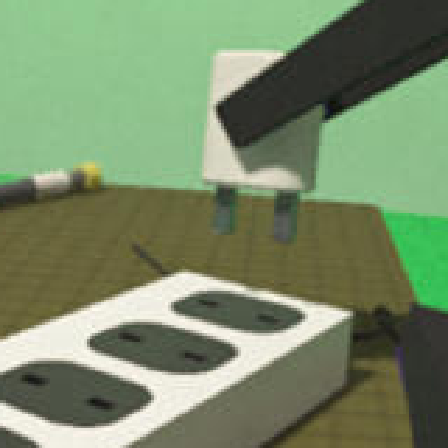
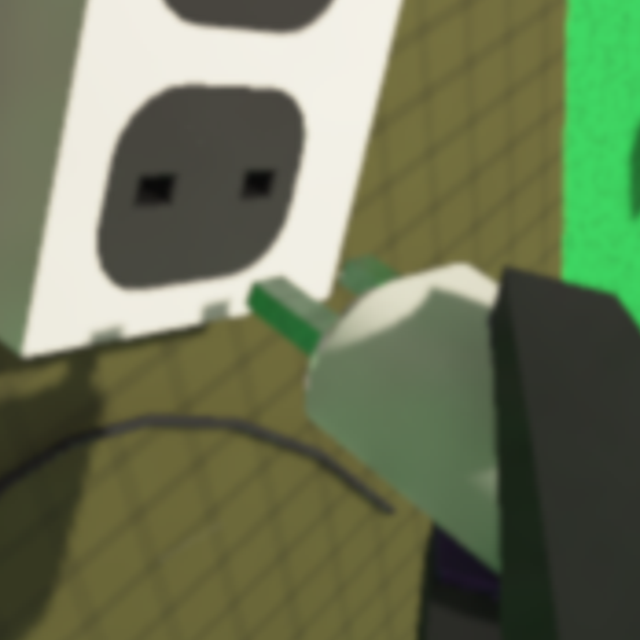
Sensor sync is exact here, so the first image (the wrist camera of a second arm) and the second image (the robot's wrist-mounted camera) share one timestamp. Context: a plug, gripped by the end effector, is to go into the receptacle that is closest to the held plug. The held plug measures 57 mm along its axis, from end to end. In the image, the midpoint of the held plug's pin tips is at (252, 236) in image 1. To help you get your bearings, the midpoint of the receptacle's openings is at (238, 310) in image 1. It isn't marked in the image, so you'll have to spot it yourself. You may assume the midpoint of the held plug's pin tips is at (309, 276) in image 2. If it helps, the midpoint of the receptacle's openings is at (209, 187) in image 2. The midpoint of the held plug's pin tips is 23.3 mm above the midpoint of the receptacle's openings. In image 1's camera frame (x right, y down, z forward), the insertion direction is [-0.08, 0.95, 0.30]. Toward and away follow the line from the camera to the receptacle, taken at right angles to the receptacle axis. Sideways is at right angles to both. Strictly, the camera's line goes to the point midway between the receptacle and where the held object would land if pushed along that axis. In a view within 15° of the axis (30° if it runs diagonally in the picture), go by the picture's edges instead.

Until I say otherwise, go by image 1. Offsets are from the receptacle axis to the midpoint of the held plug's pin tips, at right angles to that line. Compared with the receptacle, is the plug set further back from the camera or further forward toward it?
Further back
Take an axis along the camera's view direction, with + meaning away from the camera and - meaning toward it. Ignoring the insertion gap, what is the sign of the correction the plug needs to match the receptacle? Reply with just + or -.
-
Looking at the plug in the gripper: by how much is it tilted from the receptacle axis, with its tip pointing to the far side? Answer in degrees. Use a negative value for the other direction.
-11
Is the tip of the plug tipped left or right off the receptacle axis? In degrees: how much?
1 degree left
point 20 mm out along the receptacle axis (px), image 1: (242, 250)
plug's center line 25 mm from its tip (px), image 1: (260, 158)
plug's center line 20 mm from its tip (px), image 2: (414, 353)
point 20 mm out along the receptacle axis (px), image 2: (301, 232)
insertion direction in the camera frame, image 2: [-0.75, -0.31, 0.58]
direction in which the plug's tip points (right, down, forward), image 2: [-0.74, -0.47, 0.48]
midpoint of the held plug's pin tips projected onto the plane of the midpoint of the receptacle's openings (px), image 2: (202, 220)
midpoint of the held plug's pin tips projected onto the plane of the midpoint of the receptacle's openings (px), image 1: (247, 306)
